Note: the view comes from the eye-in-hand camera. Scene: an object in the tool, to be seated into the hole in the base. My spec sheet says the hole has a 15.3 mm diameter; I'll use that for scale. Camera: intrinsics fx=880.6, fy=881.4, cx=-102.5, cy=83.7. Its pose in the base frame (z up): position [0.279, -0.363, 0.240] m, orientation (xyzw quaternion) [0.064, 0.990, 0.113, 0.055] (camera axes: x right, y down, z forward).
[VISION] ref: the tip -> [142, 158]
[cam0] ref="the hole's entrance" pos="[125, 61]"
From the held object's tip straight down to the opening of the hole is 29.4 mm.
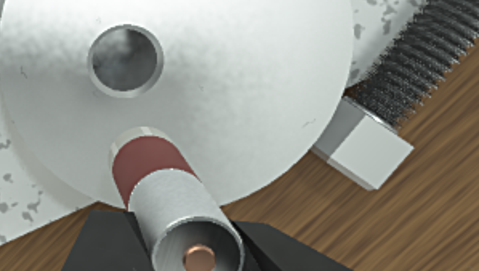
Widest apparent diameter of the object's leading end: 69 px
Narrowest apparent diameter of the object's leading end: 64 px
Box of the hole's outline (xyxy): [93, 30, 158, 92]
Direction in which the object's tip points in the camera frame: [0.09, -0.23, 0.97]
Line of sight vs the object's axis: 20.5°
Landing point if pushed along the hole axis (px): [120, 120]
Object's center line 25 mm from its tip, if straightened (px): [165, 201]
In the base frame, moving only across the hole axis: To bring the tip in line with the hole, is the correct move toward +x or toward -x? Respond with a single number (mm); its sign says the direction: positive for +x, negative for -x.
-2.3
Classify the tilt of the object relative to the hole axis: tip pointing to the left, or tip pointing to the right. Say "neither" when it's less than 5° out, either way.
neither
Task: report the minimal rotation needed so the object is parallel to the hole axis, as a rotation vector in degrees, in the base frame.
[0, 0, 0]
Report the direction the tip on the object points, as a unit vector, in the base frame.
[0.00, 0.00, -1.00]
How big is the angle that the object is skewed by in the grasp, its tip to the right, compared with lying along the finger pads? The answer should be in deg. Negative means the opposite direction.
-1.1
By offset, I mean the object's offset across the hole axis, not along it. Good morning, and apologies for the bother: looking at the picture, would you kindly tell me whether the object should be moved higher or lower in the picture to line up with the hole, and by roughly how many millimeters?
Higher, by 14.7 mm
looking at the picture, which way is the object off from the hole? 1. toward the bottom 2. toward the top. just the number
1
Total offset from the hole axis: 14.7 mm
